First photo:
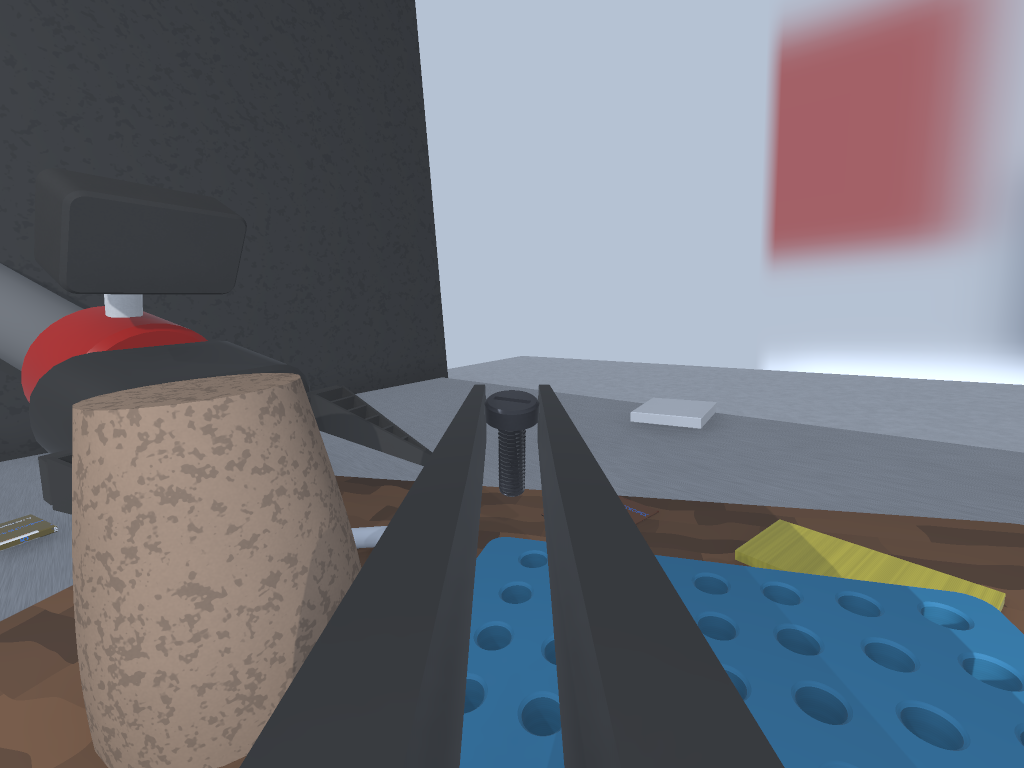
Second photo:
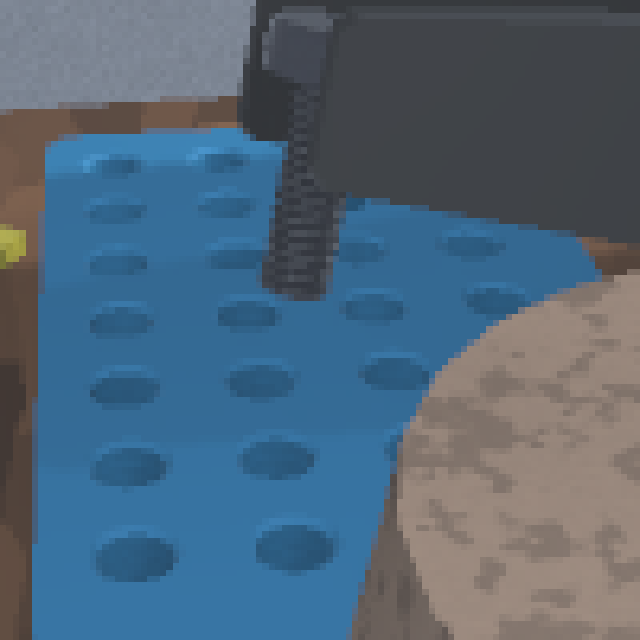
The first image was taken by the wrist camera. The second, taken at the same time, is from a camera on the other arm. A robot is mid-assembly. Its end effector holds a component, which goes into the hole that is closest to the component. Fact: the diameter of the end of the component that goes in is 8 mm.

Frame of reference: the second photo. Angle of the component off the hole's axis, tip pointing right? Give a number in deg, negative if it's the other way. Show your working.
Tip at (293, 288)
10 mm back along its center line: (309, 201)
If it were straight, that would be at (294, 205)
The difference has a component of 15.6 px right
At about 9.36 px/mm, that's 15.6 / 9.36 = 1.7 mm
Its top leans asin(1.7 / 10) = 10° that way, so its tip points left
Answer: -10

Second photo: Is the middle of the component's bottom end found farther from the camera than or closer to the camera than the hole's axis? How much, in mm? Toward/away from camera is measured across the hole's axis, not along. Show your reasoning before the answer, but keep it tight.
The second photo: tip at (293, 288), hole at (294, 542)
The first photo: tip at (511, 489), hole at (516, 592)
Let g be the gap along the axis, d the offset away from the second photo's camera, and s the offset to the right in the second photo
s ≈ -0.3 mm
In the second photo it looks 27.7 mm out along the axis: 0.8 g + 0.6 d = 27.7
In the first photo it looks 28.1 mm out along the axis: 0.82 g - 0.27 d - 0.51 s = 28.1
Solving: g = 34.2 mm, d = 0.5 mm
Answer: farther, 0.5 mm

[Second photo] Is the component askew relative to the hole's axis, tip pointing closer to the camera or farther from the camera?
closer
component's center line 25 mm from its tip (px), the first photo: (511, 415)
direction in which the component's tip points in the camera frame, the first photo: [0.00, 0.92, 0.39]
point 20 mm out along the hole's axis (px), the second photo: (295, 402)
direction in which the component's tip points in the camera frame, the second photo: [-0.18, 0.91, 0.38]
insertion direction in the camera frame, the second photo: [-0.01, 0.85, 0.52]
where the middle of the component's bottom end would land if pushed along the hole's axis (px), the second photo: (291, 539)
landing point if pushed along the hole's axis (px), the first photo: (518, 592)

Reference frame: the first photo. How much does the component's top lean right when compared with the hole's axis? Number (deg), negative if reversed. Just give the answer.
3

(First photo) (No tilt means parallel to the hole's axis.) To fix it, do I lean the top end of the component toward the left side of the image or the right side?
Left side
